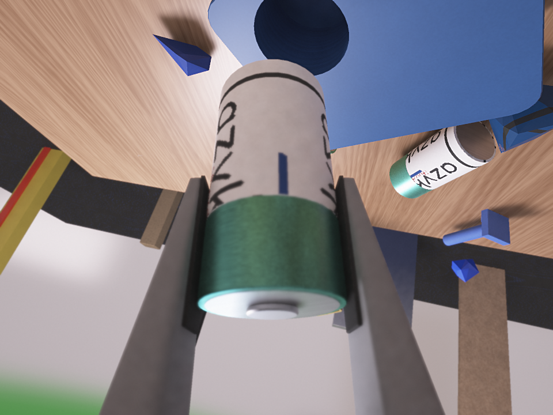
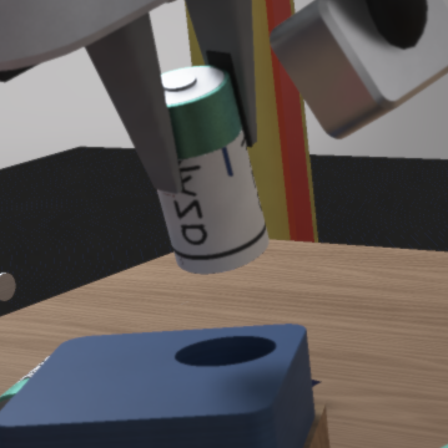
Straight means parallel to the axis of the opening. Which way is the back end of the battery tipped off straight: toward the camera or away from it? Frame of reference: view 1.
The back end is tipped toward the camera.
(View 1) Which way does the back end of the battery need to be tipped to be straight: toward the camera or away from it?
The back end needs to be tipped away from the camera.
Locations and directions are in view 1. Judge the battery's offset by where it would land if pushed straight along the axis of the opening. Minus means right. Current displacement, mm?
1.7 mm
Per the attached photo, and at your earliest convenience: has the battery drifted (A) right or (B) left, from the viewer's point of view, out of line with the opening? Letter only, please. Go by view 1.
B
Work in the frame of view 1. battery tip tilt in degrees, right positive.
-13
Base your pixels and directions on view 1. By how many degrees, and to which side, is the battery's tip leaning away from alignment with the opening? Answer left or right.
13 degrees, left
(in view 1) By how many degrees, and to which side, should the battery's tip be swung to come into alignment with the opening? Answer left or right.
13 degrees, right
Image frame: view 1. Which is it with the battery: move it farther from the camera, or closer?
Move it farther from the camera, 1.7 mm.
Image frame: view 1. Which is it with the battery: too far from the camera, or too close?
Too close to the camera, 1.7 mm.
